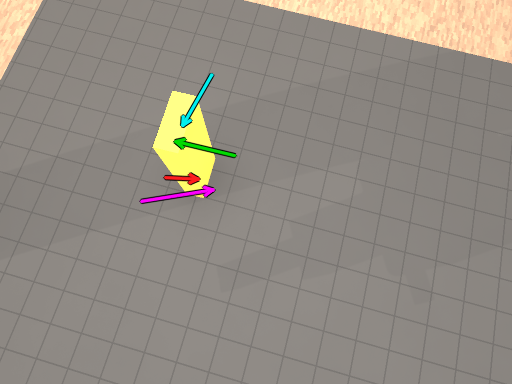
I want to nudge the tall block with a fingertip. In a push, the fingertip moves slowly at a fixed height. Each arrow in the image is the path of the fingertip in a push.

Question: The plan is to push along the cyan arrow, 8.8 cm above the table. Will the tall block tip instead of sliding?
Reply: Yes.
